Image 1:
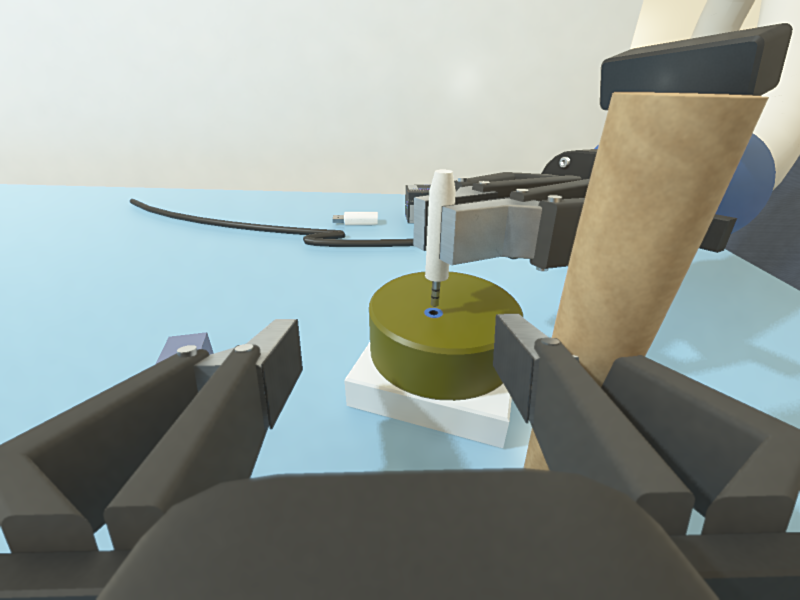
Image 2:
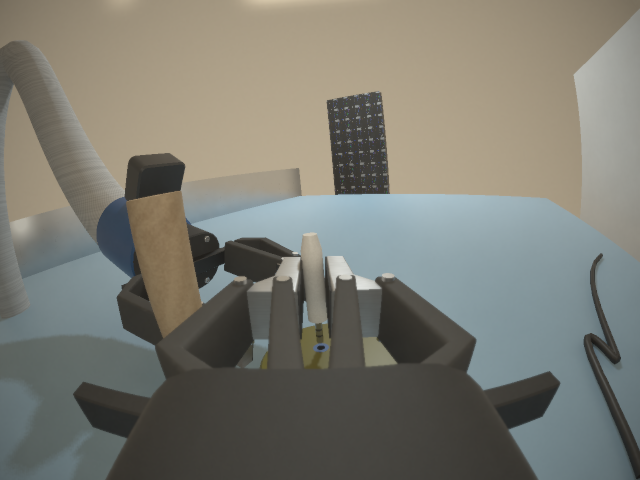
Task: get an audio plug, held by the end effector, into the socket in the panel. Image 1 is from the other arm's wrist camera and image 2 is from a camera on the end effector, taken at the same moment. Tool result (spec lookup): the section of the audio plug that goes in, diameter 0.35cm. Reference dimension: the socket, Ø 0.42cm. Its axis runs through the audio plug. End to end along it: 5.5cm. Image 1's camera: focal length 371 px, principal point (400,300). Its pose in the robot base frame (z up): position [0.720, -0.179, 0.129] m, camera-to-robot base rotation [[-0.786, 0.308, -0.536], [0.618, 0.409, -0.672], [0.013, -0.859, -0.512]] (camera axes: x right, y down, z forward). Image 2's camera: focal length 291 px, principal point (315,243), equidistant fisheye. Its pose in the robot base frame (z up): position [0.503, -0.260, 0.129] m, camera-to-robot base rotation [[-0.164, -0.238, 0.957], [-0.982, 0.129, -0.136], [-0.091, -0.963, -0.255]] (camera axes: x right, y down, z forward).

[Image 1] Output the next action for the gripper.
It's lined up and straight, so slide it straight in.
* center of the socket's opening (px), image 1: (433,312)
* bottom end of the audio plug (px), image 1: (434,305)
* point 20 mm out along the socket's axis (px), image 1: (436,271)
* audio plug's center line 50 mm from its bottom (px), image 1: (442,186)
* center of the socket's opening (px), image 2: (321,347)
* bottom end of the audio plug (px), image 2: (320,342)
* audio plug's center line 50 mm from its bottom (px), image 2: (310,245)
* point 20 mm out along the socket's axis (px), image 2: (317,313)
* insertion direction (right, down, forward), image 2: [0.09, 0.96, 0.26]
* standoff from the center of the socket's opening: 3.6 mm
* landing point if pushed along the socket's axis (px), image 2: (320,348)
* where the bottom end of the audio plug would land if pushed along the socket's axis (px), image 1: (434,312)
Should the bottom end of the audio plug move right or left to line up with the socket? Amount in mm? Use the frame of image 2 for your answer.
0.0 mm
